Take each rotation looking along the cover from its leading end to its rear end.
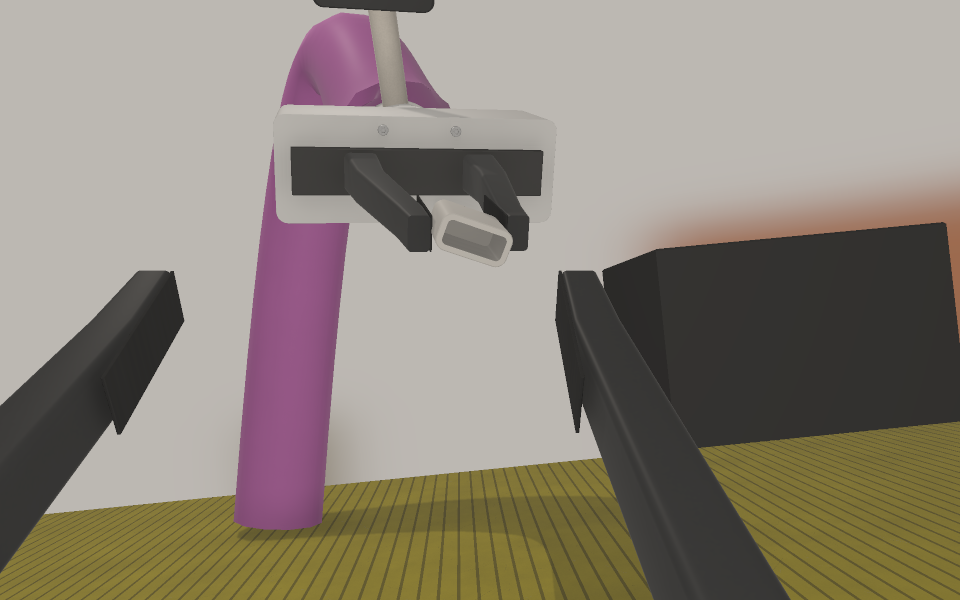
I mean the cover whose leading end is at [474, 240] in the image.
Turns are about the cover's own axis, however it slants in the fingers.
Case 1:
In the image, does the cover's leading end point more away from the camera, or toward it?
Toward

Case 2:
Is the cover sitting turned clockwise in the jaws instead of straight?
Yes
